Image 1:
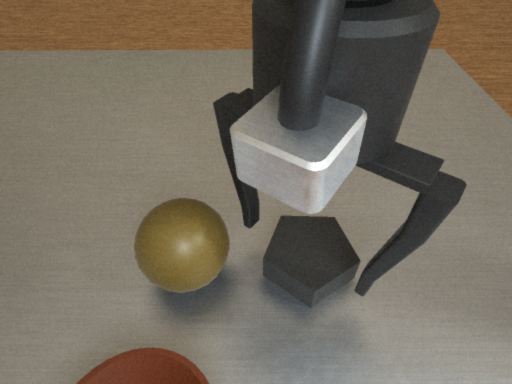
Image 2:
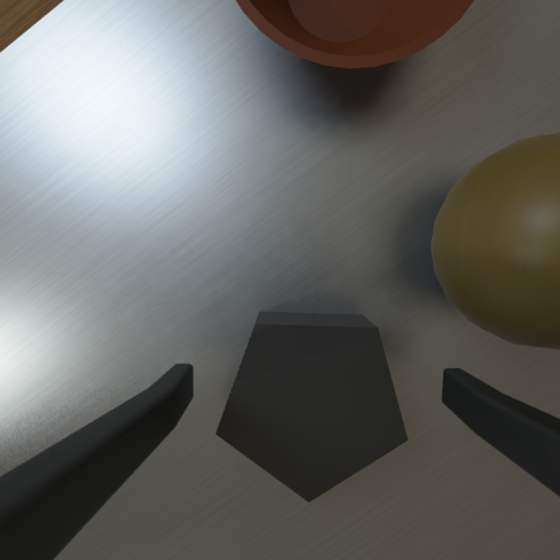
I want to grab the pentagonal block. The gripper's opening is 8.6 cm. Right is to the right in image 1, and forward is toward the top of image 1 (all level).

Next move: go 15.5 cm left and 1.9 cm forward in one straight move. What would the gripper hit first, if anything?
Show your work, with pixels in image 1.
Path of the gripper's tip: (302, 251) to (97, 231)
Height above the table: 2.8 cm to 2.8 cm
After 2.1 cm, a finger hits the ball at (217, 217).
Answer: The ball
